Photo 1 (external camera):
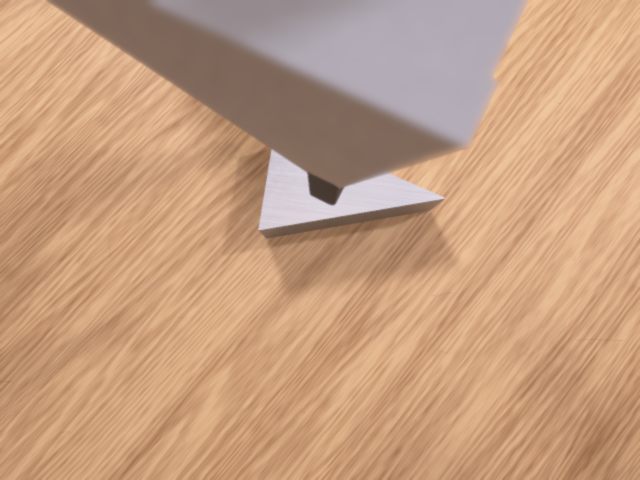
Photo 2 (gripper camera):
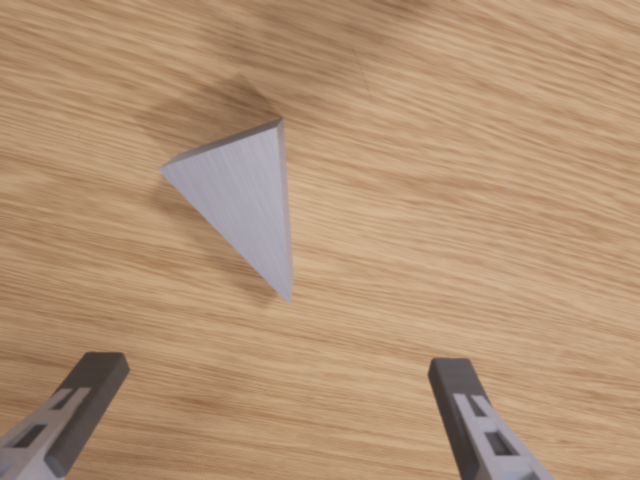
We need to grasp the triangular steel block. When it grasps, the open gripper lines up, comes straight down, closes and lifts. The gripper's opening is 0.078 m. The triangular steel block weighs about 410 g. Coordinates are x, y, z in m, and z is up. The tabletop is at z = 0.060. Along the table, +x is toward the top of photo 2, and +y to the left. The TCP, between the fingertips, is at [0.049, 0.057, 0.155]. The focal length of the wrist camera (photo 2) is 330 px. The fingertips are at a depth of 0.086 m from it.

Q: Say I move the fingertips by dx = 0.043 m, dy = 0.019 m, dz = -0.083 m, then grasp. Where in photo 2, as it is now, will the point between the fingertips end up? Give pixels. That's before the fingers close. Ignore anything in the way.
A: [249, 129]

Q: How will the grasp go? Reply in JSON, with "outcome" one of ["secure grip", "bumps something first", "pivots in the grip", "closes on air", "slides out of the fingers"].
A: {"outcome": "slides out of the fingers"}

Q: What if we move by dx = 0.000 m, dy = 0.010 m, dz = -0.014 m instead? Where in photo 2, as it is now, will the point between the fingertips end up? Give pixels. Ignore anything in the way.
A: [249, 326]

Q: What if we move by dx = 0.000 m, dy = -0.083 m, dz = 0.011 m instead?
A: [631, 403]

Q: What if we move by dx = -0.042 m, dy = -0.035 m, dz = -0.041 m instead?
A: [377, 352]
